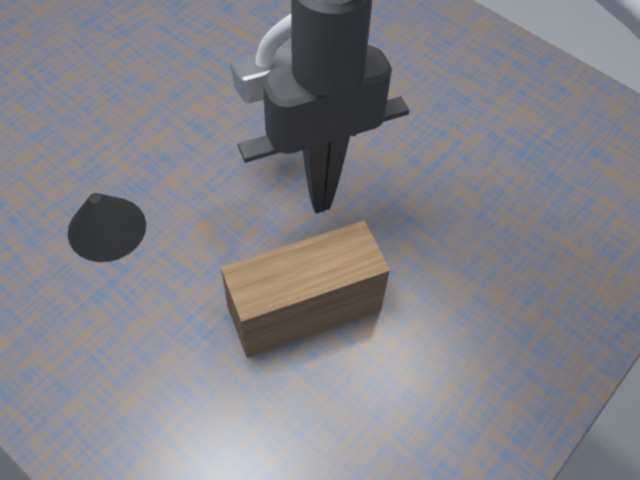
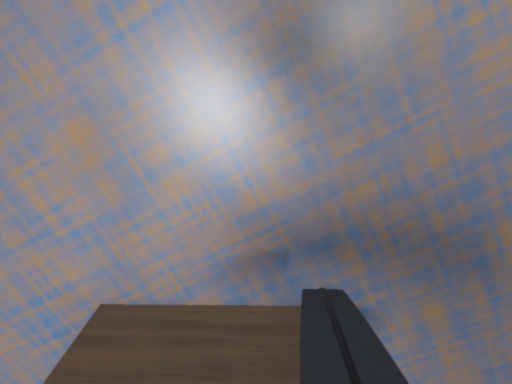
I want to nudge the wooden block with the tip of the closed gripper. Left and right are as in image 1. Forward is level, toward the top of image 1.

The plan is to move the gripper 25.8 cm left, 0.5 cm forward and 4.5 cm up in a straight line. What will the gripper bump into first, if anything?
Nothing
